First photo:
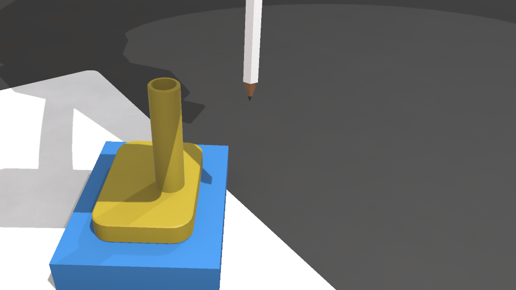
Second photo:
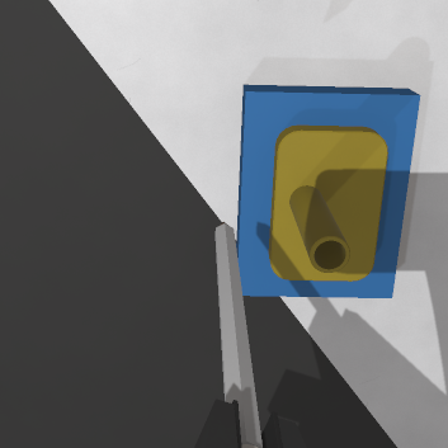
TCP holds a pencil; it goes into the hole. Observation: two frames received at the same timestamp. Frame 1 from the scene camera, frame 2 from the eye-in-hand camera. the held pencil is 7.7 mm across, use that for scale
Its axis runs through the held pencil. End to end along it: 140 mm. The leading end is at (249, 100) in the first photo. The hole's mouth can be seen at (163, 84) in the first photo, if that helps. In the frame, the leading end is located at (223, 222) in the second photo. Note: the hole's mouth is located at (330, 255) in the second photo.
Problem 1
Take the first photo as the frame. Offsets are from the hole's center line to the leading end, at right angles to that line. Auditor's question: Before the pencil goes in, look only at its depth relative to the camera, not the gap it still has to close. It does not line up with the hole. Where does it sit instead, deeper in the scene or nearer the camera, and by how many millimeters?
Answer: Nearer the camera, 16.3 mm
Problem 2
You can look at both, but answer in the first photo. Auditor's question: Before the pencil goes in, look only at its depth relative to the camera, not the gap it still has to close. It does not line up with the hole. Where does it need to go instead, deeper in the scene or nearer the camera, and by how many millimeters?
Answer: Deeper in the scene, 16.3 mm
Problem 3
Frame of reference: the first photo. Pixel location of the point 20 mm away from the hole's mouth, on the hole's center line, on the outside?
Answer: (161, 45)
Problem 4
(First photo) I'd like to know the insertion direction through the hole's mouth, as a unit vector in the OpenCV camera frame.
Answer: [-0.05, 0.83, 0.56]
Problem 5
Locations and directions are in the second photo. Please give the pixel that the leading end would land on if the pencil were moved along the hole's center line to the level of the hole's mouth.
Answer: (223, 222)
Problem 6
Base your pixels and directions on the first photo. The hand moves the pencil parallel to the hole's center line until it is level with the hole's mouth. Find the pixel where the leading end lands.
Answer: (249, 100)
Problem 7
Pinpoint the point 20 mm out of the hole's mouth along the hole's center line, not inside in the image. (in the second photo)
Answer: (340, 278)
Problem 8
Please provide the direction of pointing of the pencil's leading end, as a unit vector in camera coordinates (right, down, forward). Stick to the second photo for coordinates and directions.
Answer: [-0.01, -0.35, 0.94]
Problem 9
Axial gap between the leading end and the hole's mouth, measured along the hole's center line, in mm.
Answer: 0.2 mm
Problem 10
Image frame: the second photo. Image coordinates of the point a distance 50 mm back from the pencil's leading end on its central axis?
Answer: (229, 282)
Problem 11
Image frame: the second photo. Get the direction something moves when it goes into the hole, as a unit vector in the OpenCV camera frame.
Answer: [-0.01, -0.35, 0.94]
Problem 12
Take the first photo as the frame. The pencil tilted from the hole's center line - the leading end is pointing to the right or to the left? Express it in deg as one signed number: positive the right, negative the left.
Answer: 0.3
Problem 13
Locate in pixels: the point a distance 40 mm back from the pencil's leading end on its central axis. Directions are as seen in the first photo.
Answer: (253, 16)
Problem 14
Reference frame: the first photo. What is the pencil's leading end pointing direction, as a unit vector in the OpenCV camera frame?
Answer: [-0.05, 0.83, 0.56]
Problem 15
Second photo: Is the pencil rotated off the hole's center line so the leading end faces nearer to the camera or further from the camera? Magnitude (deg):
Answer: 0.0°
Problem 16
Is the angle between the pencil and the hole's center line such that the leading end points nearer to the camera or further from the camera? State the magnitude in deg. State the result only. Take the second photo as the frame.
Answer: 0.0°
